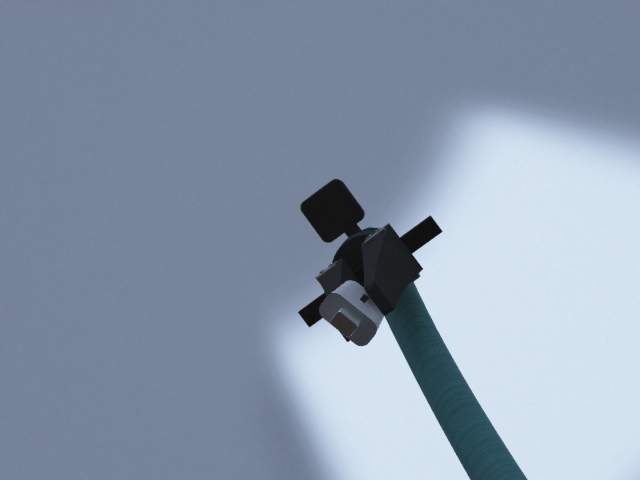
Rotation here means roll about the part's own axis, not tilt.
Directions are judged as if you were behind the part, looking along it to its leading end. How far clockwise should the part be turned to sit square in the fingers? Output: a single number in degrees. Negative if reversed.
-16
